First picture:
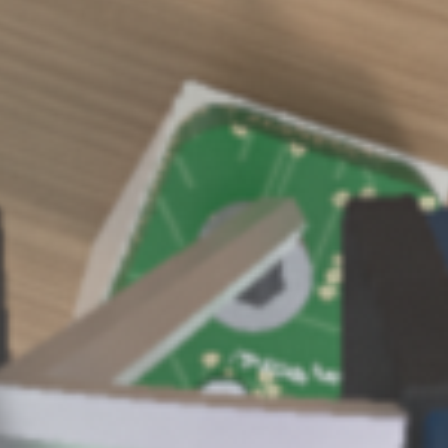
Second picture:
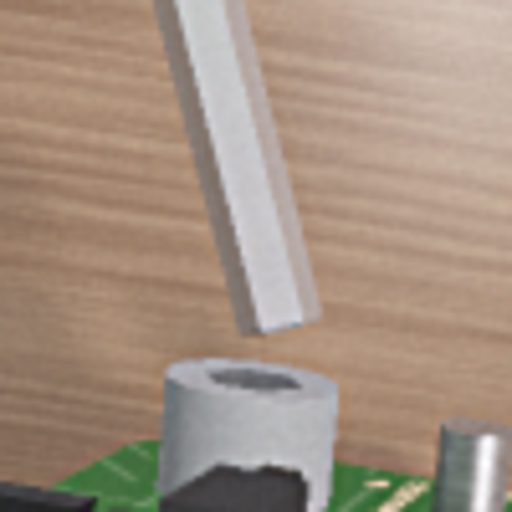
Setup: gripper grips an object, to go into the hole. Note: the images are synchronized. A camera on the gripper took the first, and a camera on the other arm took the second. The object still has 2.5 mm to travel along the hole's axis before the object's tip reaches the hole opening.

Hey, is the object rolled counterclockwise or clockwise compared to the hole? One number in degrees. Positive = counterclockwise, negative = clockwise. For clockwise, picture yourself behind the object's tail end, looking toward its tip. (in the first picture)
21.7
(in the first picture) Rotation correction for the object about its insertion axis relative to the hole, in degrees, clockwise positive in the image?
+21.7
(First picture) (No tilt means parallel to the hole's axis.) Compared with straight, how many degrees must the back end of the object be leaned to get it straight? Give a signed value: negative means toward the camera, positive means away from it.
+12.3°
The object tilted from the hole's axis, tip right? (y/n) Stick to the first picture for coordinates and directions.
yes
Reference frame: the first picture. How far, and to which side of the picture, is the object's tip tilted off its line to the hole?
16.3° to the right
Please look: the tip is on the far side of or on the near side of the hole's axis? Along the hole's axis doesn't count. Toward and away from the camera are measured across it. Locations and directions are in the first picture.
near side
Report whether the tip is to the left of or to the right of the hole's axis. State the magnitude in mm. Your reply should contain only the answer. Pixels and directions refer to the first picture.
right, 3.9 mm
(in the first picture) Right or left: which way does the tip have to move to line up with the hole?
left
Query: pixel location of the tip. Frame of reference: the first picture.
(278, 221)
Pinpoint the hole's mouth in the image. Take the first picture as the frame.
(255, 279)
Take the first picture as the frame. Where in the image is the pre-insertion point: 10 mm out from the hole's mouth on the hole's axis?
(262, 312)
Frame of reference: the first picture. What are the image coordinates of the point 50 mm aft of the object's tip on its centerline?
(127, 335)
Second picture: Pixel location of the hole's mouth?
(253, 379)
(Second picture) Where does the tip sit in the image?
(282, 328)
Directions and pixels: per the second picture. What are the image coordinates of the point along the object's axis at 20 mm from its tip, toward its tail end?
(213, 62)
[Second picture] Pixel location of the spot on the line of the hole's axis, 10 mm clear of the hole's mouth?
(264, 244)
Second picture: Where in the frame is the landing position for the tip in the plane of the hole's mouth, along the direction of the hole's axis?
(279, 360)
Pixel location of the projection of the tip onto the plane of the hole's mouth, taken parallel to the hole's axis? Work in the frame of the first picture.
(276, 214)
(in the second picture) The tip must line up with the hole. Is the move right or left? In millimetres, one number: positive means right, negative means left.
-1.8
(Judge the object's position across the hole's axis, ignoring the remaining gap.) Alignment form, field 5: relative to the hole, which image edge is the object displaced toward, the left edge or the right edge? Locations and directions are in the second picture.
Right edge
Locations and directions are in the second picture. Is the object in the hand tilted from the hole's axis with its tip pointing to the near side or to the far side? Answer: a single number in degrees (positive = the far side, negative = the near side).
-6.9
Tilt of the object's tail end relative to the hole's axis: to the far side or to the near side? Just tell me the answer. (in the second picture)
far side
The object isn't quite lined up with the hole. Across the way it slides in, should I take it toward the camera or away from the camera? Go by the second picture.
toward
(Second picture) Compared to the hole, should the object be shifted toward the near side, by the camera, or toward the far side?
Toward the near side, 7.6 mm.
